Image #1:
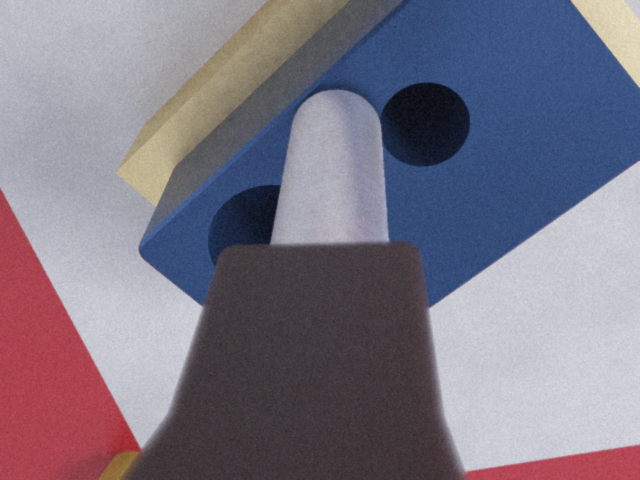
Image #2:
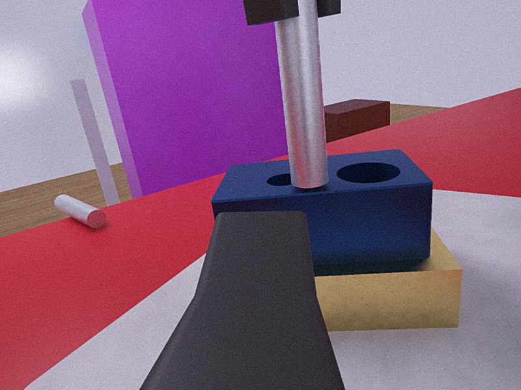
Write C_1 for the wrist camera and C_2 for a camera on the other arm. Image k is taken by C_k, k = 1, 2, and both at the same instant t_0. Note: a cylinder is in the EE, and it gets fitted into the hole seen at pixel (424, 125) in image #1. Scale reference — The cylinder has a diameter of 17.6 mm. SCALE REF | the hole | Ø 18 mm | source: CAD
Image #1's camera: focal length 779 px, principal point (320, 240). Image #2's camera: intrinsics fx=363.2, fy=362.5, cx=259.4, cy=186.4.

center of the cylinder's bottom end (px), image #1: (336, 132)
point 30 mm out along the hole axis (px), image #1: (437, 197)
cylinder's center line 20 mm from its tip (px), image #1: (333, 178)
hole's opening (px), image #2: (284, 179)
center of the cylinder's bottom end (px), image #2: (309, 181)
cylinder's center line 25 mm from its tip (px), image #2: (305, 129)
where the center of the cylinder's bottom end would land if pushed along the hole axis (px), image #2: (310, 185)
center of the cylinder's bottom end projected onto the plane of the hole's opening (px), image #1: (336, 127)
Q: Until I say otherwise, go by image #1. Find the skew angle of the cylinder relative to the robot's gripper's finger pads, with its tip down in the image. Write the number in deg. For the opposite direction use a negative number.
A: 0
